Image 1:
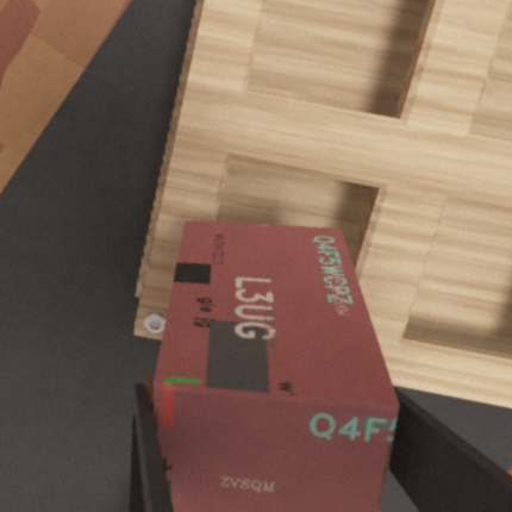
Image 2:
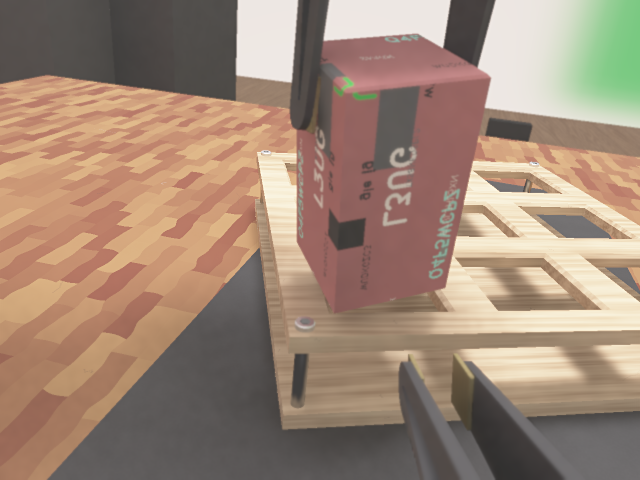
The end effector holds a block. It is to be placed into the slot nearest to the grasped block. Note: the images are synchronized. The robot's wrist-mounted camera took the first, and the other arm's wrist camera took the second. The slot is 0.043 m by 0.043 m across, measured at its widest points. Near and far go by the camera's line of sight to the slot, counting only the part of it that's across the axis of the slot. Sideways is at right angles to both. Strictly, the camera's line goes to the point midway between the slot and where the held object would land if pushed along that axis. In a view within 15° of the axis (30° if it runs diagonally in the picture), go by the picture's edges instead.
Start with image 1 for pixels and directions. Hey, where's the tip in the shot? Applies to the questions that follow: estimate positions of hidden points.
(256,289)
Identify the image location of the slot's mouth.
(286,246)
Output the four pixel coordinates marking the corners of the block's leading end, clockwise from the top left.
(187,222), (336,229), (321,354), (184,343)
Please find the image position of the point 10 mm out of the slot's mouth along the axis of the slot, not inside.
(294,257)
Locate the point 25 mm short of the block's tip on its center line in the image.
(258,339)
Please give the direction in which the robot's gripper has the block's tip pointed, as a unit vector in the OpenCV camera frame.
[0.17, -0.40, 0.90]
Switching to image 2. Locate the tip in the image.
(367,265)
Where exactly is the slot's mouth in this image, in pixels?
(377,279)
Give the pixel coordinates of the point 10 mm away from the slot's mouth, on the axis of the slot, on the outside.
(380,256)
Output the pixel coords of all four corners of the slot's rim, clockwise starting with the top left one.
(314,252), (412,253), (450,309), (332,310)
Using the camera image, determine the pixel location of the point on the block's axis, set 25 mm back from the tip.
(372,206)
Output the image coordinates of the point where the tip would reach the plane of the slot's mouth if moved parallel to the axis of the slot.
(362,293)
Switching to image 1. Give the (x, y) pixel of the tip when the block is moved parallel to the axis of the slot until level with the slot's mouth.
(249,275)
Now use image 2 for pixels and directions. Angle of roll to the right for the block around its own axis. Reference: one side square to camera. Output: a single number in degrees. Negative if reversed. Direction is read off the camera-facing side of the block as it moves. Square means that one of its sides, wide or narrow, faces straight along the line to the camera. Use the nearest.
27
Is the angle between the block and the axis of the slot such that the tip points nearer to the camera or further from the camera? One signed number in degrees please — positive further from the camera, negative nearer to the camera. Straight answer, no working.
11
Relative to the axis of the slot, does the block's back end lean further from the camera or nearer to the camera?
nearer
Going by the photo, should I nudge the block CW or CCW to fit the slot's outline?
Nudge it 11° CW.
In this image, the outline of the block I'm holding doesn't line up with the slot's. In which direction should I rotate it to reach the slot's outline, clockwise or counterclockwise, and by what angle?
Clockwise, 11°.
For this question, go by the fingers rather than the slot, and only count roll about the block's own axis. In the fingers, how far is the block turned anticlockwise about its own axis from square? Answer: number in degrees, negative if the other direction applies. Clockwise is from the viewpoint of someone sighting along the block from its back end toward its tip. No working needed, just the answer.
1
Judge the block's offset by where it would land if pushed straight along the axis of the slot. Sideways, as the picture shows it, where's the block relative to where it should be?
Too far left
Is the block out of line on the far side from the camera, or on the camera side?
On the camera side, 12.8 mm.
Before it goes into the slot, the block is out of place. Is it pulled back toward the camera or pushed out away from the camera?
Pulled back
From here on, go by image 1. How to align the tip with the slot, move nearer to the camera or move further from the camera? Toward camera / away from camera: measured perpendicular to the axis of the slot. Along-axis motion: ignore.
nearer
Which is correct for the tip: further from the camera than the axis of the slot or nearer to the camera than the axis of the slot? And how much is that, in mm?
2.6 mm further
